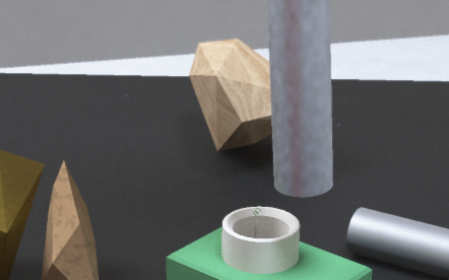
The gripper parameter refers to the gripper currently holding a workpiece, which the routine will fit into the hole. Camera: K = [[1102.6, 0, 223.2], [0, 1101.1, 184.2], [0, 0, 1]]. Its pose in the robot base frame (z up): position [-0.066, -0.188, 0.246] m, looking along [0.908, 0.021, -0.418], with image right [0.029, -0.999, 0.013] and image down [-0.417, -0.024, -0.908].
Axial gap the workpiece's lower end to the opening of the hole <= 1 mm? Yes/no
No
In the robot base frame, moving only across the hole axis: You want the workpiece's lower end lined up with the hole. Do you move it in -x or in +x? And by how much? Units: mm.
+x, 9.1 mm
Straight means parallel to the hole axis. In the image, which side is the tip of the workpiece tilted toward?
Right
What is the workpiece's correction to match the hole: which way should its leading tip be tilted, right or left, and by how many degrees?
Left, 4 degrees
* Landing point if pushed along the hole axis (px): [301, 236]
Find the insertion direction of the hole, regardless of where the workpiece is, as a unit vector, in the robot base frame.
[0.00, 0.00, -1.00]
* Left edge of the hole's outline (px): [232, 221]
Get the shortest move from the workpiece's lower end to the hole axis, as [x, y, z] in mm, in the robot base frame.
[9.1, 13.2, 0.0]
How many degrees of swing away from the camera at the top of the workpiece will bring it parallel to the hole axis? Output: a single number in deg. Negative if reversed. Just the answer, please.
+1
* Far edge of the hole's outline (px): [262, 210]
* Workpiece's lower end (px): [303, 184]
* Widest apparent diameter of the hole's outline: 57 px
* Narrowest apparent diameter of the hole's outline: 26 px
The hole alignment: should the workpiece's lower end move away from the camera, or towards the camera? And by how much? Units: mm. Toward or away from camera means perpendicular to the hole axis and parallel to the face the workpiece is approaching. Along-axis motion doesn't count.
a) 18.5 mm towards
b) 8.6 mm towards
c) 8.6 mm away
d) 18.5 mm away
c
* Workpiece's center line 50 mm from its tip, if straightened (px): [310, 35]
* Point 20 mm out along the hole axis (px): [262, 169]
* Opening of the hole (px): [261, 223]
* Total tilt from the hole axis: 4°
